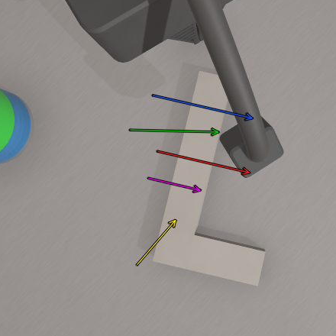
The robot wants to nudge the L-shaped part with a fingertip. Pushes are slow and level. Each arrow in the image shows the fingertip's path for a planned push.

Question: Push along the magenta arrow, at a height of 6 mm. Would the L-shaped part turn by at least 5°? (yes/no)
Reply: no

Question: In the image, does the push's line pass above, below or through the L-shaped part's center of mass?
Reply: Through it

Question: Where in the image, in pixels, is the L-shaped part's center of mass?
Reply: [202, 192]

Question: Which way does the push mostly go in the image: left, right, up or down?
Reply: right
